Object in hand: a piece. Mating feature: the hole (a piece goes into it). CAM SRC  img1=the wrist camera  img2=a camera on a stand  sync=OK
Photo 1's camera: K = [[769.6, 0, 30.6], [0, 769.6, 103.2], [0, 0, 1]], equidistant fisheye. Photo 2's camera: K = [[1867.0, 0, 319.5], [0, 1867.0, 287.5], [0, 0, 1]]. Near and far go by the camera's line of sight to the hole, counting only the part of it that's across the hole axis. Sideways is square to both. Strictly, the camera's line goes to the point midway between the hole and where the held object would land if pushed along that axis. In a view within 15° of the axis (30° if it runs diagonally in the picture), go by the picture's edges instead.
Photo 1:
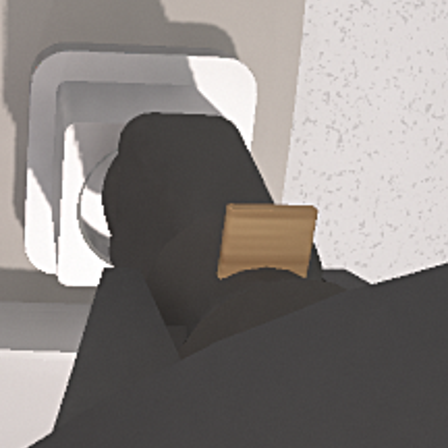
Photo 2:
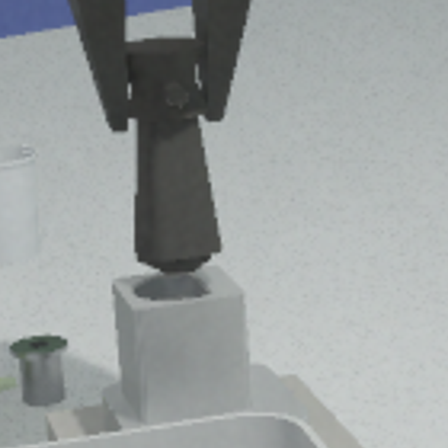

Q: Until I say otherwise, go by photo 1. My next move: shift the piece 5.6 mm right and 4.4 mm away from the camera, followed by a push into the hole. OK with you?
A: No. That move goes the wrong way. Shift the piece 5.6 mm left and 4.4 mm away from the camera. Then push it straight in.
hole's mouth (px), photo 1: x=148, y=208
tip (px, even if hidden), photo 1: x=168, y=186
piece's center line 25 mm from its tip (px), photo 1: x=193, y=234
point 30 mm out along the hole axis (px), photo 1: x=175, y=273
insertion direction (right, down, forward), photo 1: [-0.01, -0.24, 0.97]
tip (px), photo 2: x=179, y=268
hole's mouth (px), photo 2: x=177, y=286
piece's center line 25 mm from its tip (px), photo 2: x=173, y=193
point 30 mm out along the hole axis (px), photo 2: x=170, y=196
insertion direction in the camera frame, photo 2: [0.05, 0.95, 0.30]
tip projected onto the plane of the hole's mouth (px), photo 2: x=180, y=279
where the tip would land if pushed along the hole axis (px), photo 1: x=164, y=179

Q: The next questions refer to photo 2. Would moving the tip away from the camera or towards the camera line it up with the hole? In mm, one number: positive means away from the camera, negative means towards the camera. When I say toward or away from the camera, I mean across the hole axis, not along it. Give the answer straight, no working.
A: -6.9

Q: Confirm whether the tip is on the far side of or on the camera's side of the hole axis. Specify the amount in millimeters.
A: 6.9 mm to the far side
